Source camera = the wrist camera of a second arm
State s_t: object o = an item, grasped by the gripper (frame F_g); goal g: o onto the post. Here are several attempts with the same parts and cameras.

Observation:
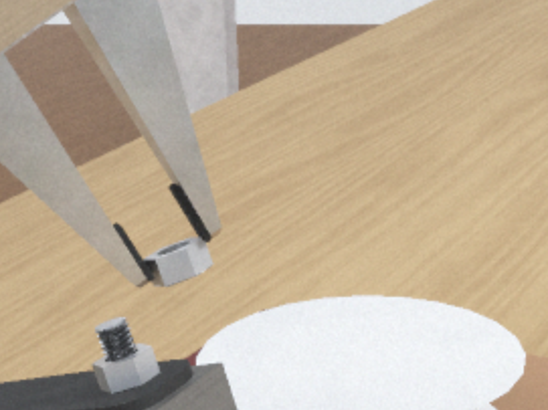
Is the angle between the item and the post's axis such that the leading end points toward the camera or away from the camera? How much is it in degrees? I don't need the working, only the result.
0°
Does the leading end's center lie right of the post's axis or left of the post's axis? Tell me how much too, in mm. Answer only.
19 mm right
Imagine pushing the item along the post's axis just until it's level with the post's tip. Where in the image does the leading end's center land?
[188, 290]

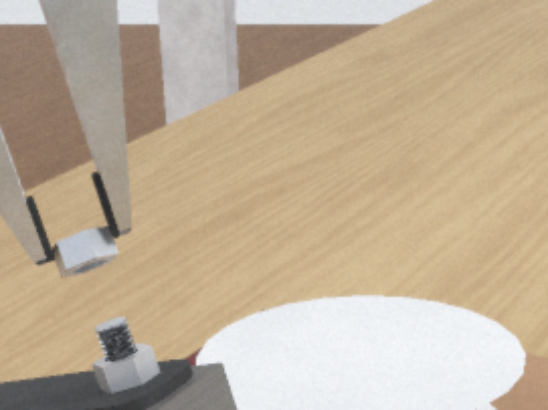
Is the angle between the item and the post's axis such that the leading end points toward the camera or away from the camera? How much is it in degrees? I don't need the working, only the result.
17° toward
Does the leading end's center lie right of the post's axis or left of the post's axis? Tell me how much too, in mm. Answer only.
0 mm
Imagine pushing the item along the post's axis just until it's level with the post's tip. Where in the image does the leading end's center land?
[108, 319]

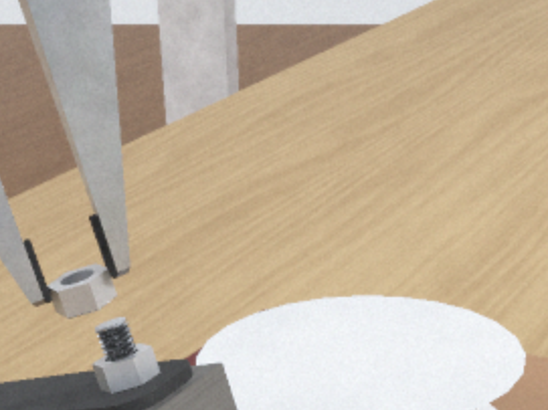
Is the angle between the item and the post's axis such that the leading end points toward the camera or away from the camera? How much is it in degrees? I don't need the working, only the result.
7° away
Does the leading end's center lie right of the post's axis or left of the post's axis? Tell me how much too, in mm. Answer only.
4 mm left
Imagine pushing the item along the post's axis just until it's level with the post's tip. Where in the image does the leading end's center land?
[95, 328]

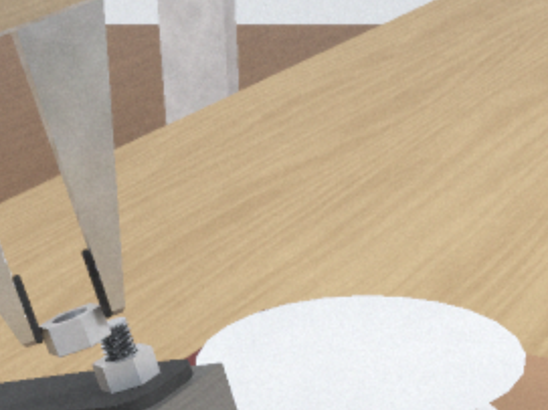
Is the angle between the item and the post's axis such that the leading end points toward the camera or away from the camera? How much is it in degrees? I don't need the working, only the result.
0°
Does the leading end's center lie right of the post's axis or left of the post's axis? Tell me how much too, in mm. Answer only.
8 mm left
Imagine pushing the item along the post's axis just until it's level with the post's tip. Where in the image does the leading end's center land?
[81, 346]

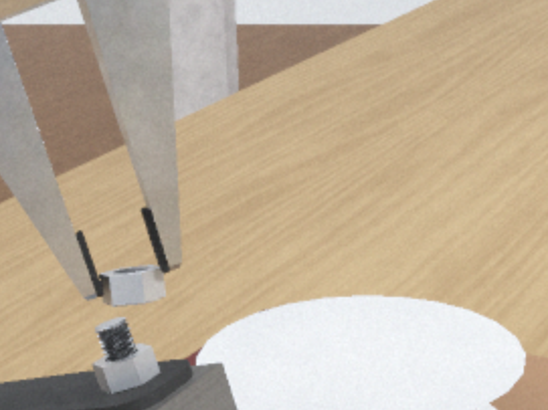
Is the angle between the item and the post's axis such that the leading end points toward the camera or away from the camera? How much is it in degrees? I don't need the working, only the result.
1° toward
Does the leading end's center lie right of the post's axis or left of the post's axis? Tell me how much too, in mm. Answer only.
7 mm right
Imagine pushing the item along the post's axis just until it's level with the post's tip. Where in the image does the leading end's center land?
[138, 312]

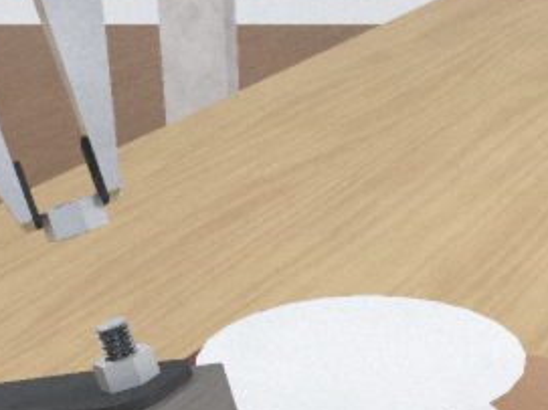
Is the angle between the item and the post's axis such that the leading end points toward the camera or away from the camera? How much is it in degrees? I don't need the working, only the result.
3° toward
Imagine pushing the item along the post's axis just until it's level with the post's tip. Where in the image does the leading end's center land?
[109, 321]

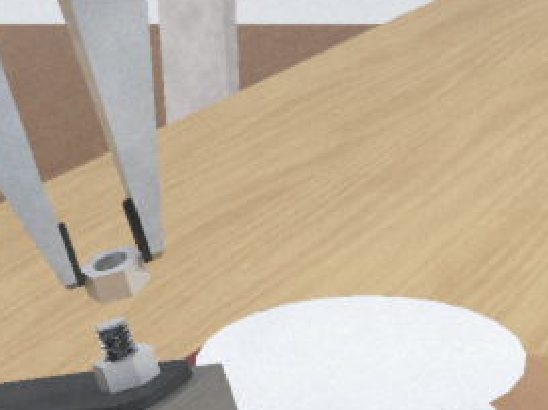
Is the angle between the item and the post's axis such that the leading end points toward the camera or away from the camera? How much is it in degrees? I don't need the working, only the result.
14° away
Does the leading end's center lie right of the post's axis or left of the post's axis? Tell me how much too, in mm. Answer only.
5 mm right
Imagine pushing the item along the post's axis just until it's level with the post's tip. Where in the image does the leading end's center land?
[128, 315]
